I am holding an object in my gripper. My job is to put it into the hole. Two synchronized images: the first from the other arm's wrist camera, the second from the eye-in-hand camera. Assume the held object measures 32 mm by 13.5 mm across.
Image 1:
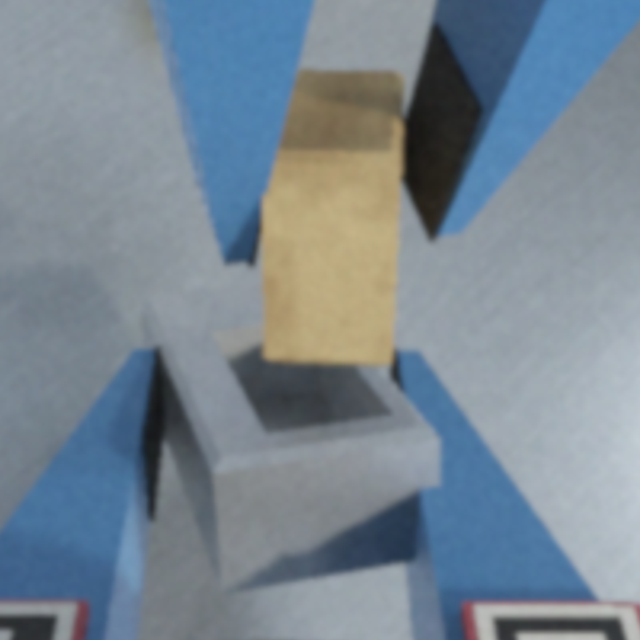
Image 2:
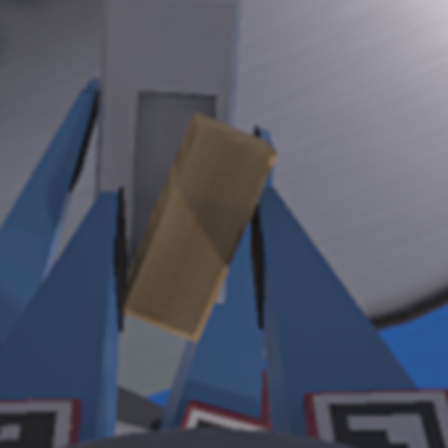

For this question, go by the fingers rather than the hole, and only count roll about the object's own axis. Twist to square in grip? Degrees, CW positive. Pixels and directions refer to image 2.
-24°
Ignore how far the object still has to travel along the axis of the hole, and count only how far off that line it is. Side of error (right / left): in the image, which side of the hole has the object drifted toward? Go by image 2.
Right
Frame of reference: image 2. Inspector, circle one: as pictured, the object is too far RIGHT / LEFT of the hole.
Right
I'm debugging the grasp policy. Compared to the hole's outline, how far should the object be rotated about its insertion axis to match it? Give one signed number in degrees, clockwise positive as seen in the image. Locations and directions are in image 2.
-19°
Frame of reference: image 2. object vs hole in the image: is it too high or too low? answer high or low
low
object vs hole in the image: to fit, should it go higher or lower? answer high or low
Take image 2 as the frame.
high
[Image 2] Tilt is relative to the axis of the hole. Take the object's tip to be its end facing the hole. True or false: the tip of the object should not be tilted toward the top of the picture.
True
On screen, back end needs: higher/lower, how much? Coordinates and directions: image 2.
Higher, 6°
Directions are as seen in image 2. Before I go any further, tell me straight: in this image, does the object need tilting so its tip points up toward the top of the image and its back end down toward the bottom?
No
